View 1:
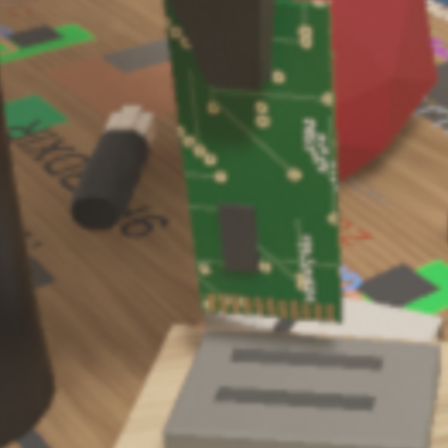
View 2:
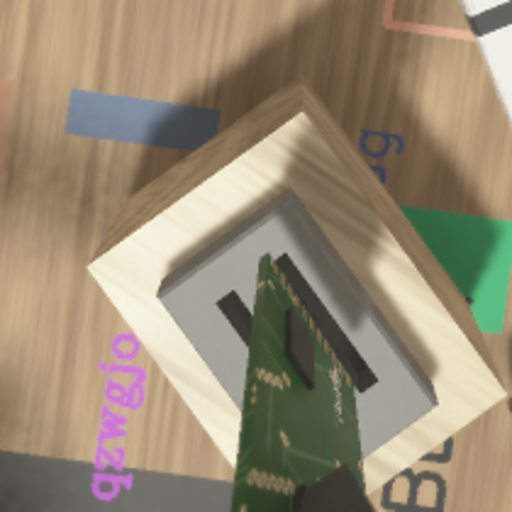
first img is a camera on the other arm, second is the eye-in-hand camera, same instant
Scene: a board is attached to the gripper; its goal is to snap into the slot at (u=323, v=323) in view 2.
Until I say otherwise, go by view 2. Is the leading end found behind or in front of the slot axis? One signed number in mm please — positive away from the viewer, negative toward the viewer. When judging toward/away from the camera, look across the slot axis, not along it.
-4.8
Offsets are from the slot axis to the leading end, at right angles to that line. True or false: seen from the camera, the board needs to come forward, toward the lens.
False
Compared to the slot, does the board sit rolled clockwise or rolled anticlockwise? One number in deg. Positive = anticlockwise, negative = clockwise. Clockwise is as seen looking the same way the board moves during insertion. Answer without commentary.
-3
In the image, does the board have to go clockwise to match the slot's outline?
No.
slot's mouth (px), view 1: [306, 359]
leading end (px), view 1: [272, 316]
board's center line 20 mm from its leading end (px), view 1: [264, 213]
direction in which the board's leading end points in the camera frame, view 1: [-0.03, 0.84, 0.54]
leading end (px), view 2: [306, 319]
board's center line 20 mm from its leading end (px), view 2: [307, 394]
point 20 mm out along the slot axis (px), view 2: [327, 393]
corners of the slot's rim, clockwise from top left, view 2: [267, 265], [285, 252], [379, 380], [360, 394]
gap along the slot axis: 8.4 mm
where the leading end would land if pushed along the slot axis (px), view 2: [306, 294]
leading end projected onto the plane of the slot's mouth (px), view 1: [276, 355]
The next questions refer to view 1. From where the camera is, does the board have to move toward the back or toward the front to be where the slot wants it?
front
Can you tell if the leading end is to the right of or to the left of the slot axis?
left
